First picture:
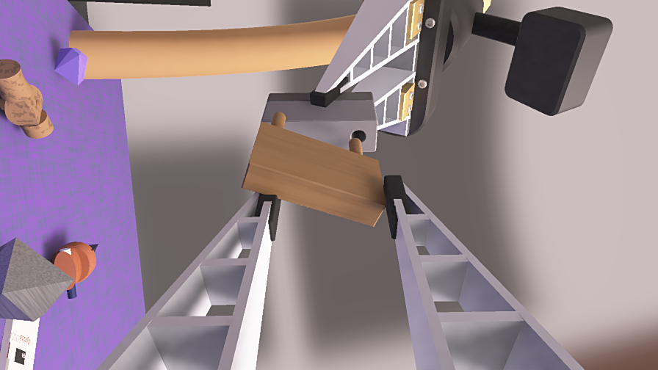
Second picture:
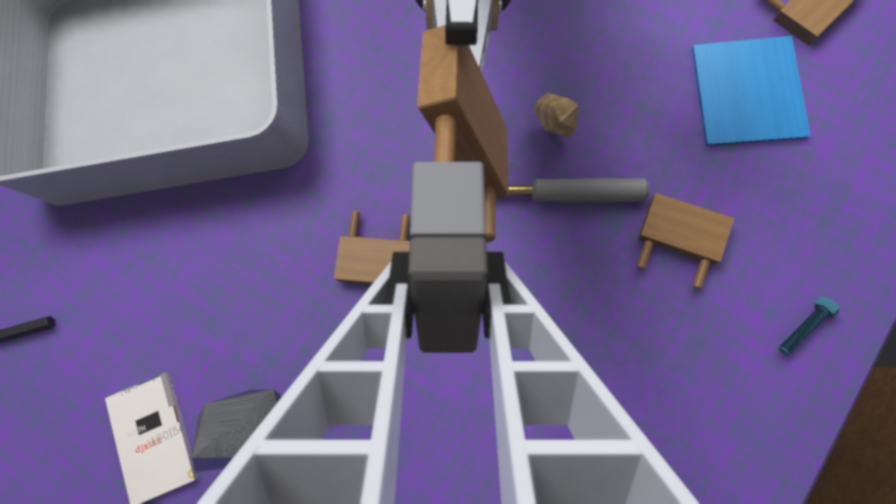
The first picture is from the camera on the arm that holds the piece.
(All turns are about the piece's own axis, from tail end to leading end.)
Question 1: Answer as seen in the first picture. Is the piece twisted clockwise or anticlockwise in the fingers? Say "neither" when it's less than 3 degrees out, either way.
Clockwise

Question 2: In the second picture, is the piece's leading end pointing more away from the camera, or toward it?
Toward

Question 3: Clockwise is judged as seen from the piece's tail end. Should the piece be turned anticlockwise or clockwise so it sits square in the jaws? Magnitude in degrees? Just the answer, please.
Anticlockwise, 22 degrees

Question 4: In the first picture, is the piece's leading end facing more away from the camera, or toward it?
Away
